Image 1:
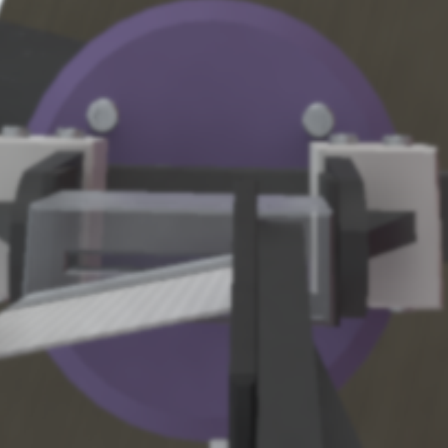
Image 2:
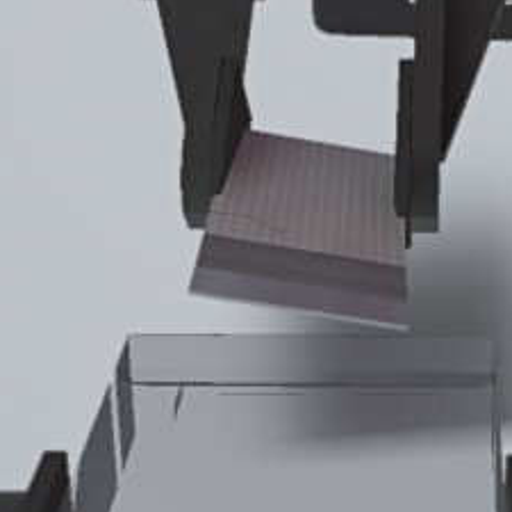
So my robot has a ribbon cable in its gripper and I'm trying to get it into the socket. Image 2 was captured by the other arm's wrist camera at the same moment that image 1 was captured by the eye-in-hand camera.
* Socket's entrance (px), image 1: (178, 264)
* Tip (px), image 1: (144, 274)
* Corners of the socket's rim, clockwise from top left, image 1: (68, 253), (289, 259), (289, 276), (67, 270)
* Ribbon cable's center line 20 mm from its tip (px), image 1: (109, 307)
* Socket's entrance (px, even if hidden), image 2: (312, 383)
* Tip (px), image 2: (298, 310)
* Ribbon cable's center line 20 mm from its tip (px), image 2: (310, 201)
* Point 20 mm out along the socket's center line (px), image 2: (332, 253)
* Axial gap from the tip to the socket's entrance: 10.8 mm
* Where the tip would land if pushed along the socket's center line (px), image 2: (284, 387)
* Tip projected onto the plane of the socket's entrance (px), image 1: (154, 260)
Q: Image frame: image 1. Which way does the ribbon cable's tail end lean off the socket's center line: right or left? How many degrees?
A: 2 deg left
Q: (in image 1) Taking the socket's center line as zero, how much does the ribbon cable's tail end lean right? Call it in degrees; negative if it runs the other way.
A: -2
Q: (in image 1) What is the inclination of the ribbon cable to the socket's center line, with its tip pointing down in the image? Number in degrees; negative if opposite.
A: 0
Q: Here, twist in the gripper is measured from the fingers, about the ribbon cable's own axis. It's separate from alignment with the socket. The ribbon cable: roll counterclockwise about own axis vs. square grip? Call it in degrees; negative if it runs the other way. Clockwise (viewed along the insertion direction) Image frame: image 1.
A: +12
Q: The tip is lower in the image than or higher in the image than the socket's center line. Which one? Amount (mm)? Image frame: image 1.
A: 0.4 mm higher
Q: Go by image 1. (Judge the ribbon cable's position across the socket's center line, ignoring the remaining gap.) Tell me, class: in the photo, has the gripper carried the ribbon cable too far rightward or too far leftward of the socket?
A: It has carried it too far leftward.
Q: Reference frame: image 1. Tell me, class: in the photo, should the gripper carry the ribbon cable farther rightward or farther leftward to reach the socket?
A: It should carry it farther rightward.
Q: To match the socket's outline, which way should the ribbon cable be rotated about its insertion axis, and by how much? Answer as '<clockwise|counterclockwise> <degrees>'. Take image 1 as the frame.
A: clockwise 12
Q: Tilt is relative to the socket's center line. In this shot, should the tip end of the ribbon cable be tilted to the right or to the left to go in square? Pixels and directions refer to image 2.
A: It should be tilted to the left.
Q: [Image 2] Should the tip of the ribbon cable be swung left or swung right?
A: It should be swung left.
